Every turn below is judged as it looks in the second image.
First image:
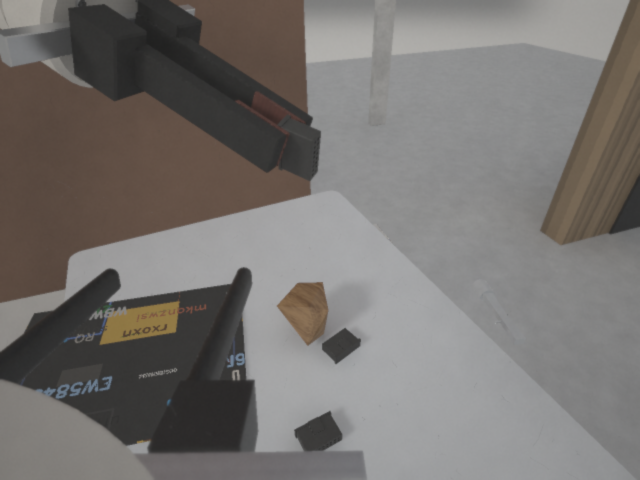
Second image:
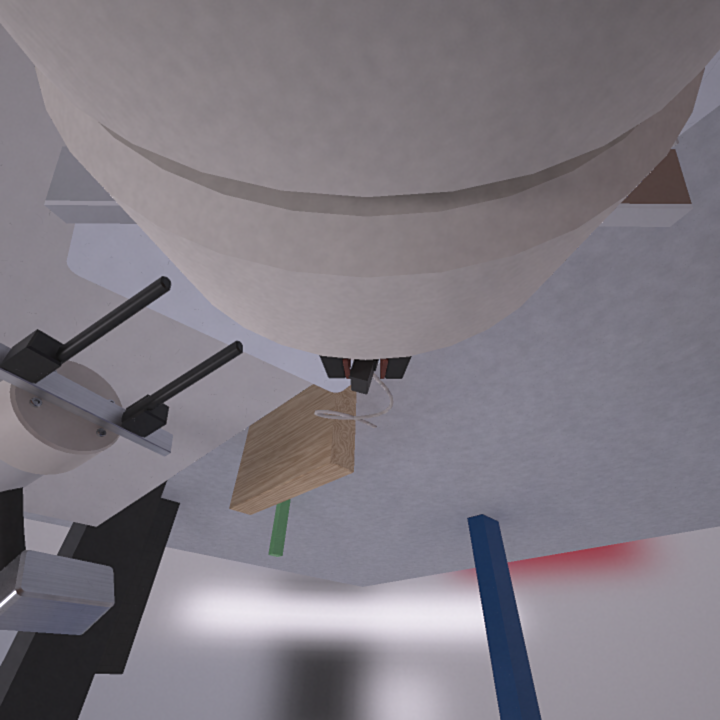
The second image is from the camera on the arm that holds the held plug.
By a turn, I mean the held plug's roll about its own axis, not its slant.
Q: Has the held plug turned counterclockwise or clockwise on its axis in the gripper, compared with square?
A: Clockwise
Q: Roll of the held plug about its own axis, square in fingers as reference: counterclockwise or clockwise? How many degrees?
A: Clockwise, 15°
